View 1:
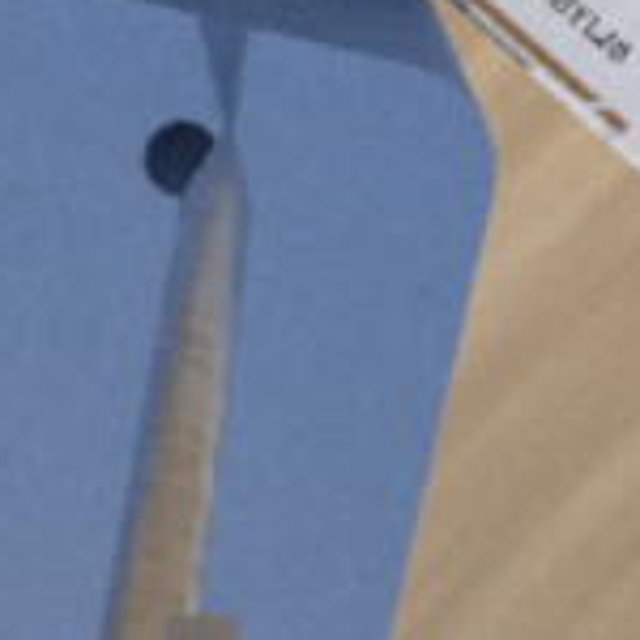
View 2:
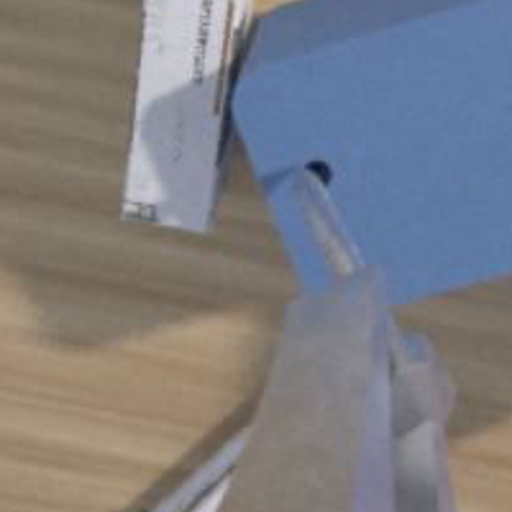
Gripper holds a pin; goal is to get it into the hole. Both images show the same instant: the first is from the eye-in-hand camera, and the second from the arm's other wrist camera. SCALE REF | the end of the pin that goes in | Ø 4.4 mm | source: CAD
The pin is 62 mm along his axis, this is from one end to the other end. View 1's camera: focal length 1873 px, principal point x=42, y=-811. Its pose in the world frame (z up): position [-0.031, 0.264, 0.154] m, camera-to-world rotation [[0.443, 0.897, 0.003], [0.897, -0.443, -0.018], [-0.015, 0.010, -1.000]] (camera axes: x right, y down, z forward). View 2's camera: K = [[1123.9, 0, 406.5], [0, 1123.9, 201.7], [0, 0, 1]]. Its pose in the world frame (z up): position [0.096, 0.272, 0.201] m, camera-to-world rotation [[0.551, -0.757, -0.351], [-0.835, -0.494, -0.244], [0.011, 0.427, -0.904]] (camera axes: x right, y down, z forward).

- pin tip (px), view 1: x=229, y=131
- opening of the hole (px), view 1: x=182, y=158
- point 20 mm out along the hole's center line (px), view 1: x=205, y=359
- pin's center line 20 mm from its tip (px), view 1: x=186, y=398
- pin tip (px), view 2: x=296, y=166
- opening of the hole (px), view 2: x=316, y=174
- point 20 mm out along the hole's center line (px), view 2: x=308, y=230
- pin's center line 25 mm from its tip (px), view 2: x=335, y=243
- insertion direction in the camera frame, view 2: [-0.01, -0.43, 0.90]
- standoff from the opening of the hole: 0.2 mm
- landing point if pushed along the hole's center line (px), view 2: x=296, y=165
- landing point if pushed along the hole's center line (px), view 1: x=229, y=129

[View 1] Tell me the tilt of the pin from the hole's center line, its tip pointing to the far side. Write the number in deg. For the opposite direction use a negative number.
-11

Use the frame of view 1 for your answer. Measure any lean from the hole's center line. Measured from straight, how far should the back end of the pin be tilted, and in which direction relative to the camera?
11°, toward the camera

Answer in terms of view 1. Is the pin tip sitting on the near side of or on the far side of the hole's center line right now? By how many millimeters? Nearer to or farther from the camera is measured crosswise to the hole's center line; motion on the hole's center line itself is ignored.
1.5 mm to the near side

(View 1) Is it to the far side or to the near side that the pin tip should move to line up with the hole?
far side

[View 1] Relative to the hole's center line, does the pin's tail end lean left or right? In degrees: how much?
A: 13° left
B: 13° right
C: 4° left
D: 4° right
A

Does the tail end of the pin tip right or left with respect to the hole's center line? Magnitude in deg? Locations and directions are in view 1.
13° left

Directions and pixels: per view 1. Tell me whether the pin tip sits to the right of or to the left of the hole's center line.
right

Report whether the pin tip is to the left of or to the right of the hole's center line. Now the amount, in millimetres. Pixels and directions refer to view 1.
3.2 mm right

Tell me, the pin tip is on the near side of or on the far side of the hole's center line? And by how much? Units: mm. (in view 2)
1.0 mm to the near side

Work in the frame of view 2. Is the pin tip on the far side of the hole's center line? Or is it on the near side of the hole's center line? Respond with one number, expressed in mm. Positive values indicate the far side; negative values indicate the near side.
-1.0
